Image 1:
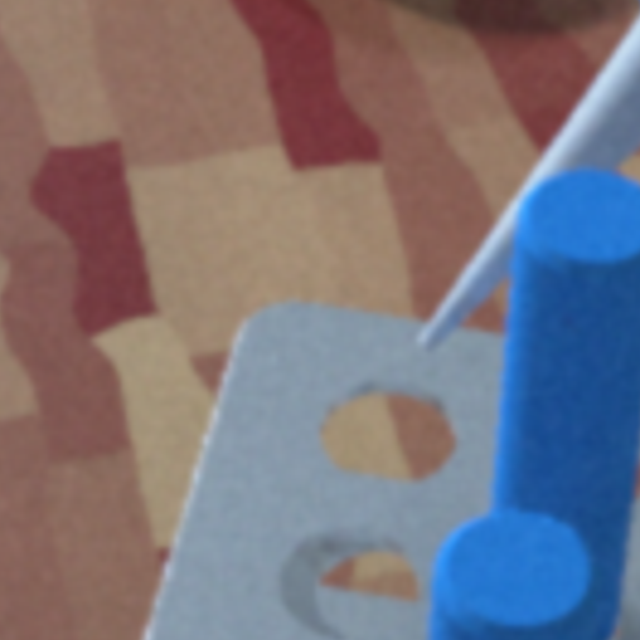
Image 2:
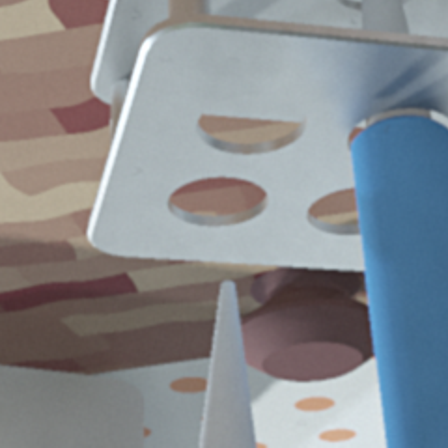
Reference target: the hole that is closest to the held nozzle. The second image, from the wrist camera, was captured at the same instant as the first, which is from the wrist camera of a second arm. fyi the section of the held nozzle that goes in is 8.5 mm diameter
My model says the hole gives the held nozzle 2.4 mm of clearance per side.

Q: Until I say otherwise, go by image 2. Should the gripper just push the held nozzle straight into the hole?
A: Not yet. Swing the held nozzle's tail end 29 deg farther from the camera, pivoting on its tip. Move the held nozzle 3 mm farther from the camera. Then guide it straight in.
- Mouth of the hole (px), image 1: (388,433)
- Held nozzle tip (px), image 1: (427,344)
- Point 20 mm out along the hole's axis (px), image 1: (396,290)
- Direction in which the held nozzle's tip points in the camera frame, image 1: [-0.53, 0.64, 0.55]
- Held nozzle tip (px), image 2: (228,286)
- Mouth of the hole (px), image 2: (218,202)
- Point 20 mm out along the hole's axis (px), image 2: (224,347)
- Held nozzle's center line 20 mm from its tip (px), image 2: (228,395)
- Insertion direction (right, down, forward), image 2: [-0.04, -0.79, 0.61]
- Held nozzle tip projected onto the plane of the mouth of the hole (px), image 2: (223,190)
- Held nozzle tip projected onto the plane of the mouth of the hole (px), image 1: (421,438)
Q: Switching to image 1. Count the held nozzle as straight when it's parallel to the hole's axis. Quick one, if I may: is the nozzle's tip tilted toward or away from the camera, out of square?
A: Toward
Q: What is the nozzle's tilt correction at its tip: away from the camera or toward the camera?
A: The tip needs 5° away from the camera.
